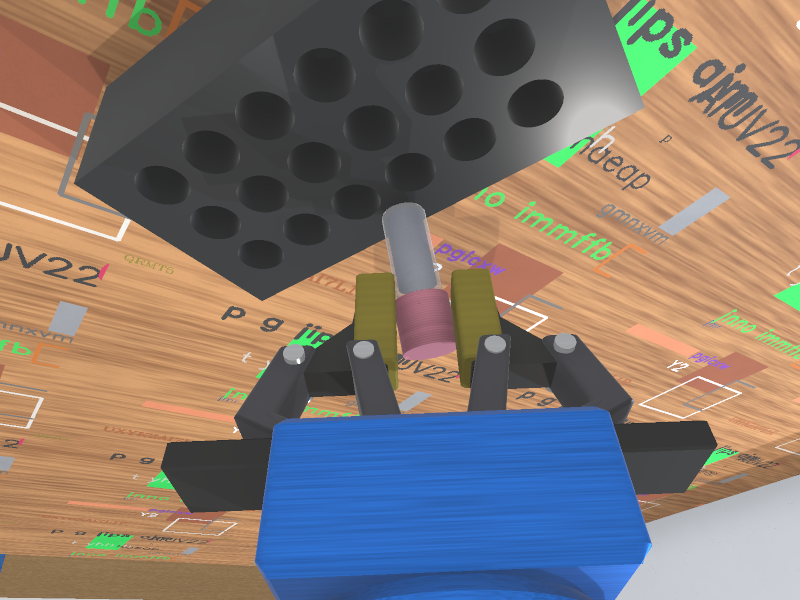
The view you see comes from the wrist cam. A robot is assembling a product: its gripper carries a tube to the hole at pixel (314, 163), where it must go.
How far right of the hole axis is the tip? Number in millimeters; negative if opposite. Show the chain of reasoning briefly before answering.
Tip at x=402, y=212, hole at x=314, y=163
Gap along the axis ≈ 3.5 mm
Pushed straight in, it lands at x=401, y=203
Its miss has a component of 84.0 px right
Scale that way ≈ 3.79 px/mm
Offset = 84.0 / 3.79 = 22.2 mm
=> 22.2
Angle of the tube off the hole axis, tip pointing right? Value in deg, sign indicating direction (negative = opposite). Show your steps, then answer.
Tip at x=402, y=212
30 mm back along its center line: x=423, y=315
If it were straight, that would be at x=413, y=302
The difference has a component of 11.6 px right
At about 4.0 px/mm, that's 11.6 / 4.0 = 2.9 mm
Its back end leans asin(2.9 / 30) = 6° that way, so its tip points left
=> -6
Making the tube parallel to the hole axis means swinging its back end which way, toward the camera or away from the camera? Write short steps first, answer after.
If it were straight, the tube would be seen about 46° from end-on
It's seen about 61° from end-on
Its back end leans 61 - 46 = 15° away from the camera, so its tip points toward the camera
=> toward
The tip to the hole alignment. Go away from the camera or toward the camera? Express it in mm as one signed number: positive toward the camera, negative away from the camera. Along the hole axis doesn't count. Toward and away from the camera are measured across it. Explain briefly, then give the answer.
Tip at x=402, y=212, hole at x=314, y=163
Gap along the axis ≈ 3.5 mm
Pushed straight in, it lands at x=401, y=203
Its miss has a component of 45.1 px away from the camera
Scale that way ≈ 2.8 px/mm
Offset = 45.1 / 2.8 = 16.1 mm
=> 16.1
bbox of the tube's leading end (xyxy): [383, 202, 422, 222]
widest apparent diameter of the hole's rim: 54 px
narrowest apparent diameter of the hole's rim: 41 px
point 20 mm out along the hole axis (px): x=314, y=221
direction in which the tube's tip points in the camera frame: [-0.18, -0.92, 0.35]
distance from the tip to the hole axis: 27.4 mm
